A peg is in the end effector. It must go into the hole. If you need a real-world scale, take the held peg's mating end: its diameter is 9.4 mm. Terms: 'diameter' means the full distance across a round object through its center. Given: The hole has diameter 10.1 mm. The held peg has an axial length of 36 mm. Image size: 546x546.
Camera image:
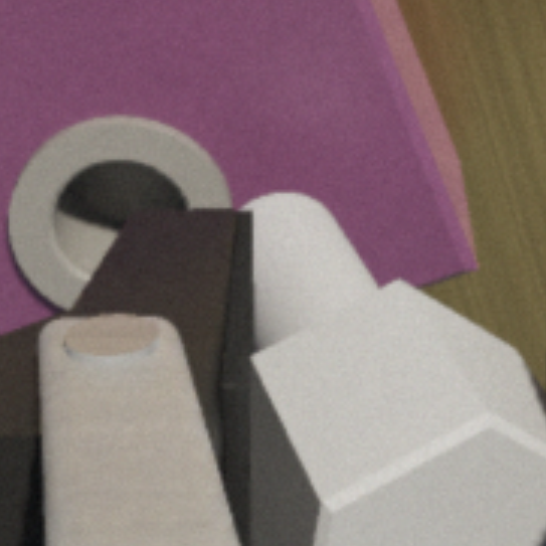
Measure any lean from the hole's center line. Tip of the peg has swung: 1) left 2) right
1
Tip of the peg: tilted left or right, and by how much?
Left by 17°
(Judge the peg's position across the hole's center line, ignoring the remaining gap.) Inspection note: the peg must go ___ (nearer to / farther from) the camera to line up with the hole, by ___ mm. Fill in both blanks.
Farther from, 2.4 mm
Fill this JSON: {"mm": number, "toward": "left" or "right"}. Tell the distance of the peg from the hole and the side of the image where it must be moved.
{"mm": 11.2, "toward": "left"}
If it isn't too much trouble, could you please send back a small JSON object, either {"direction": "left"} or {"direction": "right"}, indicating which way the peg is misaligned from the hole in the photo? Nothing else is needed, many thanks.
{"direction": "right"}
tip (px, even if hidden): (273, 248)
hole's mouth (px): (120, 225)
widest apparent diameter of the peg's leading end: 112 px
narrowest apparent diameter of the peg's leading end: 94 px
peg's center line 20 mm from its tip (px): (361, 404)
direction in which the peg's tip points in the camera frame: [-0.32, -0.28, 0.90]
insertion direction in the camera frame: [-0.03, -0.30, 0.95]
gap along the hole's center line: 5.2 mm
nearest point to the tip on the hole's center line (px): (113, 261)
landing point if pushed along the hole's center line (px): (275, 213)
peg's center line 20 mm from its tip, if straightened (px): (267, 414)
